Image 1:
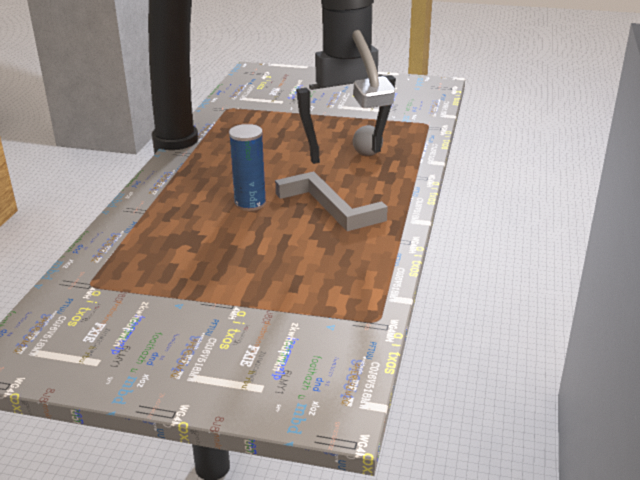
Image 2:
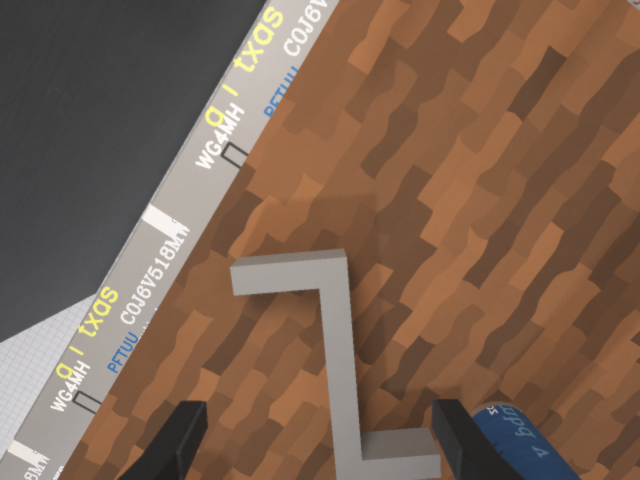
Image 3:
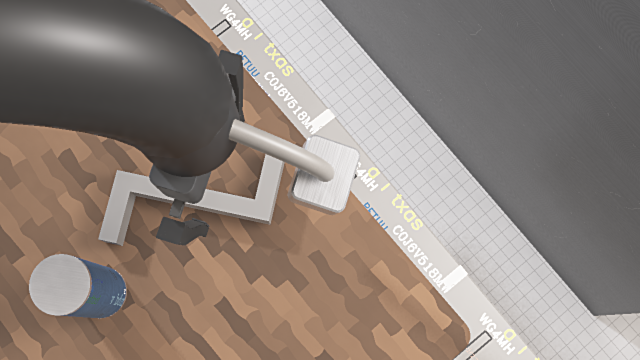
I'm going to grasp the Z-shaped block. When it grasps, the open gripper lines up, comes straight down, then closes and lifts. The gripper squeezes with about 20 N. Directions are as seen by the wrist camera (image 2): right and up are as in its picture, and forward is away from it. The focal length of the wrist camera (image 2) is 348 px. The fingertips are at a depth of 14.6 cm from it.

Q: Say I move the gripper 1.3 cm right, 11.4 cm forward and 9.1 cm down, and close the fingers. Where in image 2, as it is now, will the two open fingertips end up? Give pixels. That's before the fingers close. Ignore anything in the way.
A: (273, 459) and (399, 459)

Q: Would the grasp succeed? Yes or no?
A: No
